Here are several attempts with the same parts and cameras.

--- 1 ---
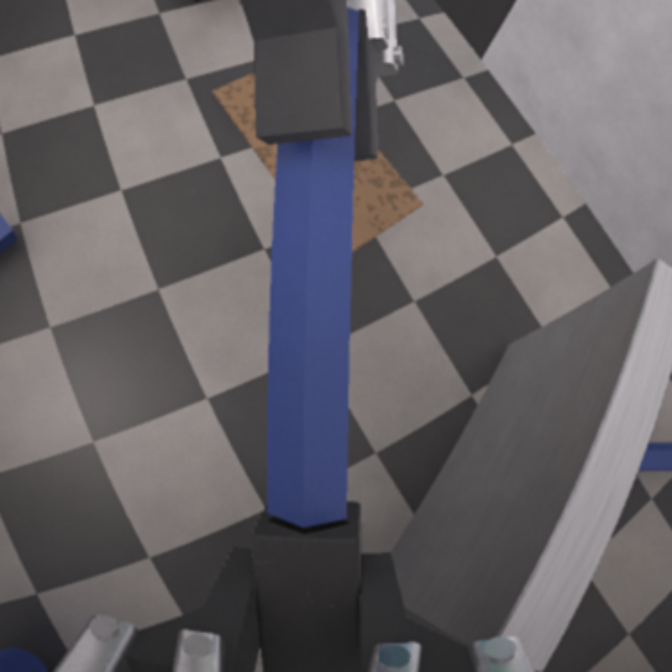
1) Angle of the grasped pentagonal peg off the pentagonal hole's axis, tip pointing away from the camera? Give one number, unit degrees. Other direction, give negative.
+1
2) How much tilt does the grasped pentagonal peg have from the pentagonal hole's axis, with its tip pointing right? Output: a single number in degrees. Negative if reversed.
-2
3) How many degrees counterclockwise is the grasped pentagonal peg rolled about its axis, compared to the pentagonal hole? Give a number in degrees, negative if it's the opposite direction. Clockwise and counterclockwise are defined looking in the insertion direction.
-1
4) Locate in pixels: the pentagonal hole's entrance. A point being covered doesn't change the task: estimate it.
[309, 518]

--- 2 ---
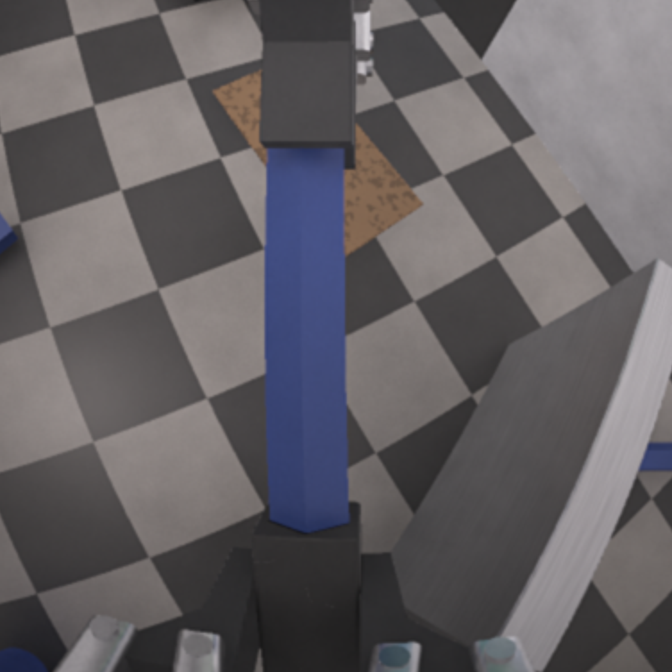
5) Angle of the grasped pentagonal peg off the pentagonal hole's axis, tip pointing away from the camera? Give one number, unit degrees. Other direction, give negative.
0
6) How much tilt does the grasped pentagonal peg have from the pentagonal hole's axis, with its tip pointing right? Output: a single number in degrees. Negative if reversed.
0
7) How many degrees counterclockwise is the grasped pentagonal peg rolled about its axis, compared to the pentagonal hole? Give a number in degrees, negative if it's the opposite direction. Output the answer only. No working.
0
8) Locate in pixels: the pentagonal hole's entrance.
[309, 518]

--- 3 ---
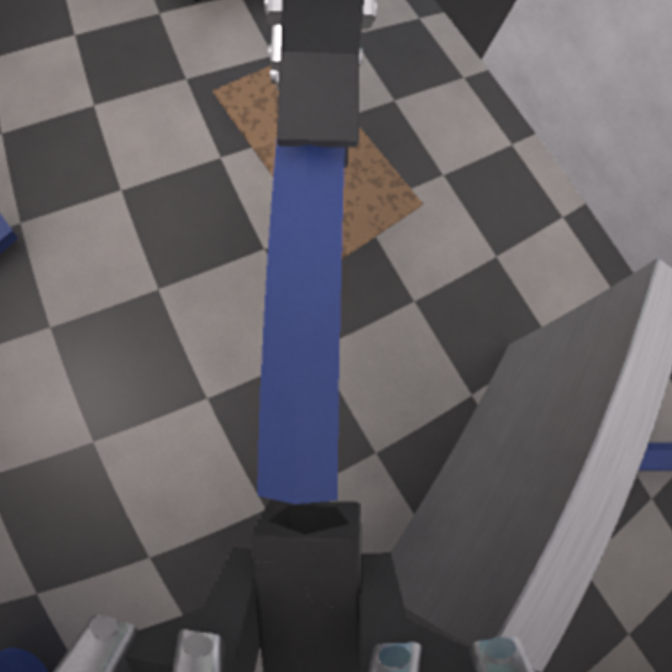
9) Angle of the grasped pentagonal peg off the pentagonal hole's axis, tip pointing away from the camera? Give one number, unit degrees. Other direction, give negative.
-10
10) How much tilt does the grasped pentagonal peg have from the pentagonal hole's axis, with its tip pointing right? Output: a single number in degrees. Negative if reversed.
-3
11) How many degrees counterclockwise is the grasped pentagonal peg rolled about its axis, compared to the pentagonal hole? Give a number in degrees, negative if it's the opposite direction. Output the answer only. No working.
+2
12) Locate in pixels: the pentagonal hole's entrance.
[309, 518]

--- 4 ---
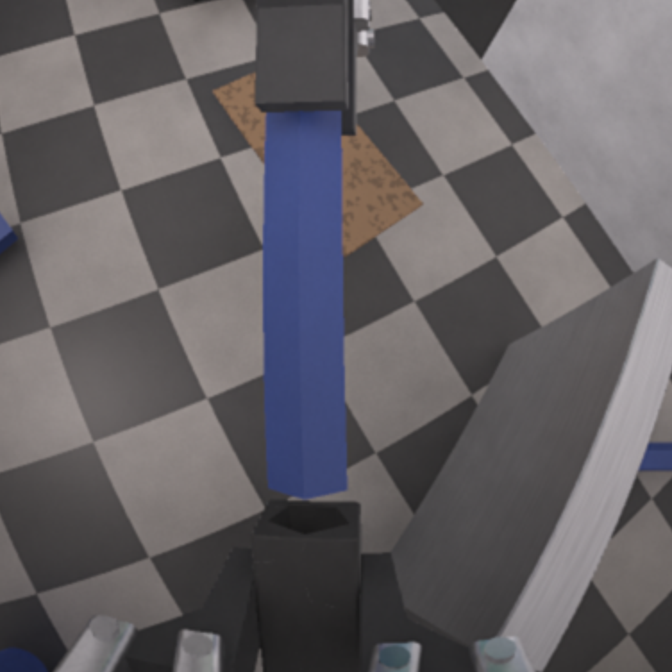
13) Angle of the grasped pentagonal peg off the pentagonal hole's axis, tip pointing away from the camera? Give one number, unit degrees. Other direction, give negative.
+1
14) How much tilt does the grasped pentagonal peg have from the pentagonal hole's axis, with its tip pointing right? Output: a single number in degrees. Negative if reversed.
0
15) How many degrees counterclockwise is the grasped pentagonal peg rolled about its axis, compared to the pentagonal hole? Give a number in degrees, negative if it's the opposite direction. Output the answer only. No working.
0
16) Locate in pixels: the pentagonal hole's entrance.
[309, 518]

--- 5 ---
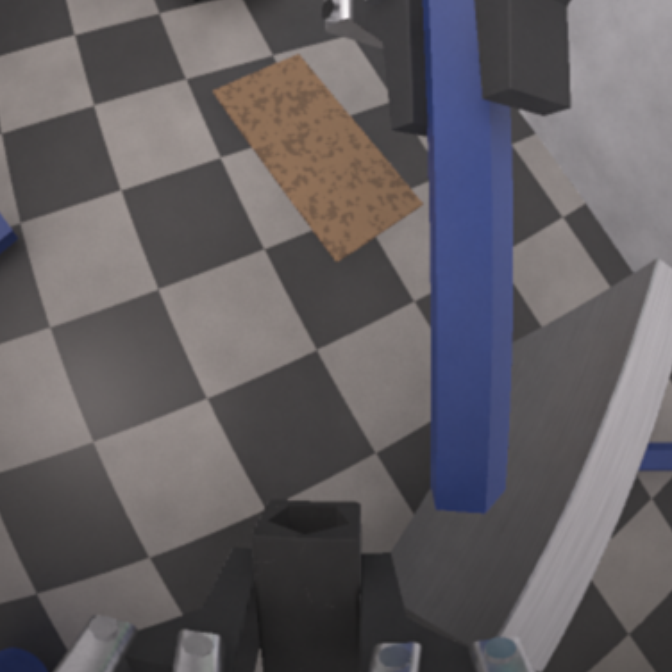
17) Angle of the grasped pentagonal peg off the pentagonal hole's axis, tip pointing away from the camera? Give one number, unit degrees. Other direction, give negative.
+13
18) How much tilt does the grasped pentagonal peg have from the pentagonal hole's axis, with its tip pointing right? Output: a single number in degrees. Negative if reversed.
0
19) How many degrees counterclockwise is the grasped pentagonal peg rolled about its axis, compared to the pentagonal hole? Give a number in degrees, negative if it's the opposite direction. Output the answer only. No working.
+19
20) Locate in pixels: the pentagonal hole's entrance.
[309, 518]

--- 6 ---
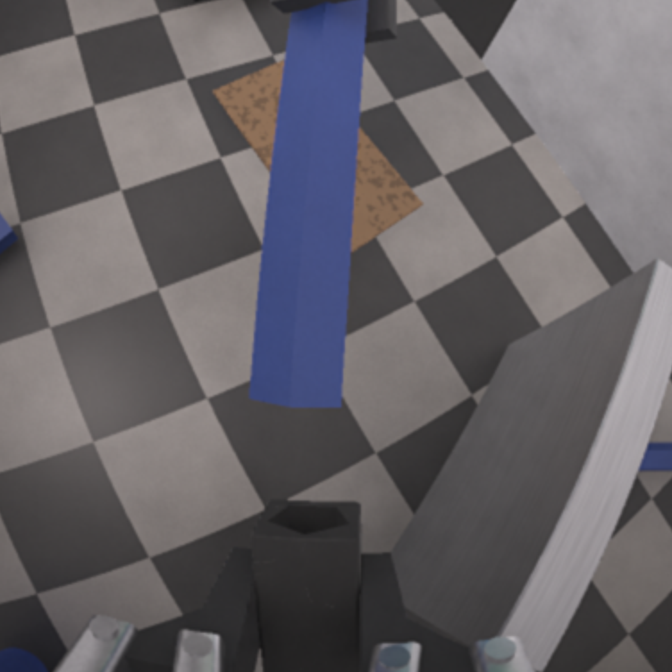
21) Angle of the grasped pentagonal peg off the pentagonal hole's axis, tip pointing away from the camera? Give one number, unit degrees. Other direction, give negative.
-6
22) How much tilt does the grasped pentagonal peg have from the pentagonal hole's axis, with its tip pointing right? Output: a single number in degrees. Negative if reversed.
-5
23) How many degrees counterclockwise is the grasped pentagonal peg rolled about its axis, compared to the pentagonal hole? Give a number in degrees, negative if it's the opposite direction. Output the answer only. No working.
-1
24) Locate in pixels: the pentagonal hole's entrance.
[309, 518]

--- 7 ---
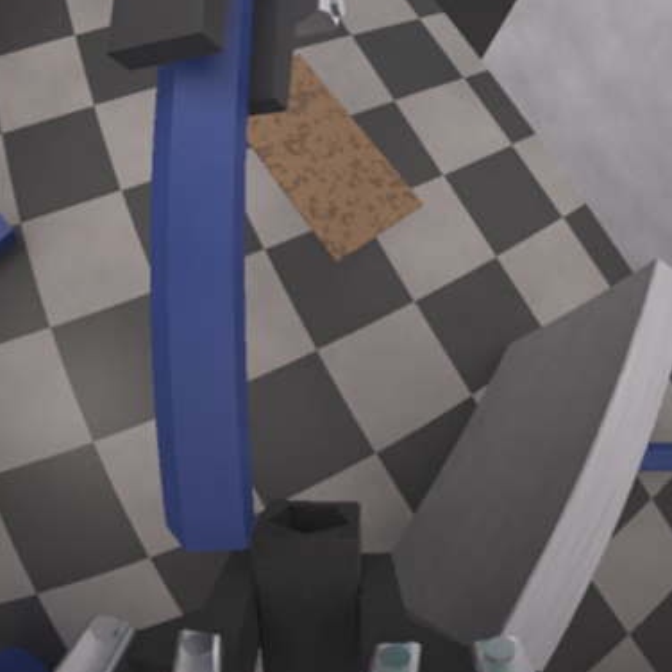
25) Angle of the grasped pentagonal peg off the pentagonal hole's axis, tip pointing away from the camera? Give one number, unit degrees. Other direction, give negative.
+6
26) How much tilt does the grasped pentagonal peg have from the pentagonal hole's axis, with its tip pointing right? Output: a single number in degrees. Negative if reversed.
+1
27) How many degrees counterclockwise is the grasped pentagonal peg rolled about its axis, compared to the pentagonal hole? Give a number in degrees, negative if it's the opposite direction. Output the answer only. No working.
-16
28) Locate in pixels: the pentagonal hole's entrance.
[309, 518]

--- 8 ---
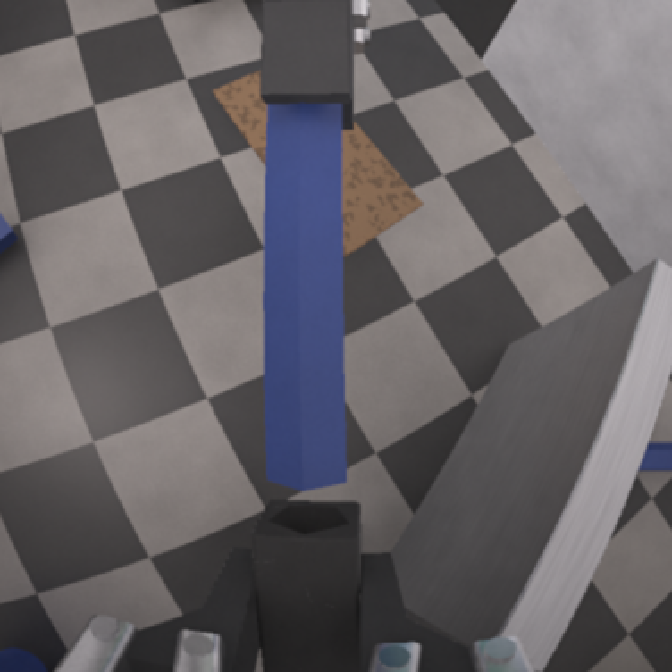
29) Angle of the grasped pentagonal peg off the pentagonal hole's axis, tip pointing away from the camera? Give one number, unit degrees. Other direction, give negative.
0
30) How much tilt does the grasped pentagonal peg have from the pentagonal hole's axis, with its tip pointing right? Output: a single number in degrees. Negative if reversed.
0
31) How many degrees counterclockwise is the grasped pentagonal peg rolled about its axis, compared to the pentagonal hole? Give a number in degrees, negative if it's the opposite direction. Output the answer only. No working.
0
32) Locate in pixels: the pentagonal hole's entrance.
[309, 518]
